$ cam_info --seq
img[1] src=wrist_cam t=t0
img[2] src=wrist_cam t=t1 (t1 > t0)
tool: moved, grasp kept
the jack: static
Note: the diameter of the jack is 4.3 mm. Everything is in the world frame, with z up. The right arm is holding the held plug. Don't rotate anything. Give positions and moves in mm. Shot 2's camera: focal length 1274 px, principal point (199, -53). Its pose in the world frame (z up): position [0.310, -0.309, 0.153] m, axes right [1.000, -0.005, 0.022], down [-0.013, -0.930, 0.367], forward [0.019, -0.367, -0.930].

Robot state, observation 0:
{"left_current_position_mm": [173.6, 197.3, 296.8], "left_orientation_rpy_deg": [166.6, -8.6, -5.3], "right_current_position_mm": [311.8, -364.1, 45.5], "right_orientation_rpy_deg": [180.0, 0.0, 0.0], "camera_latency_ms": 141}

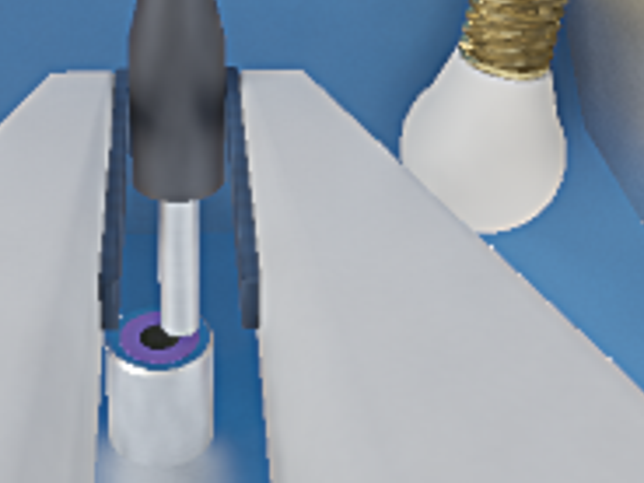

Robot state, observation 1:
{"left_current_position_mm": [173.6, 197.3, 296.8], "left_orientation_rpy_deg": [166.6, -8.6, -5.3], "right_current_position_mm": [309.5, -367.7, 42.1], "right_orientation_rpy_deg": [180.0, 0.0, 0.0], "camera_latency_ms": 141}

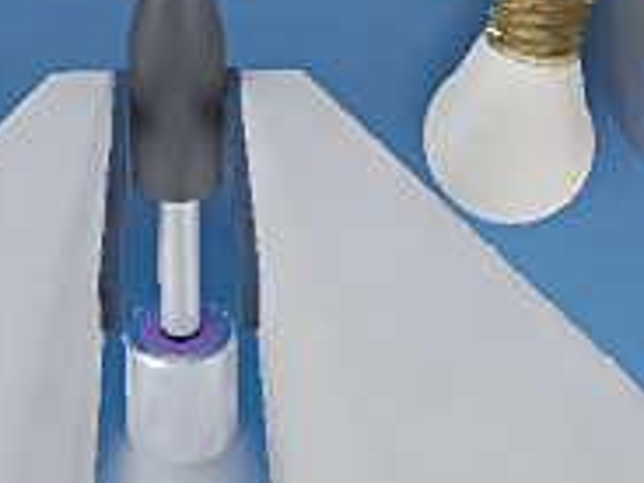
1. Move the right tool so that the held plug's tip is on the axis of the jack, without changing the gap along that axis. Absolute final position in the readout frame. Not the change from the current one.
[309.5, -367.7, 42.1]
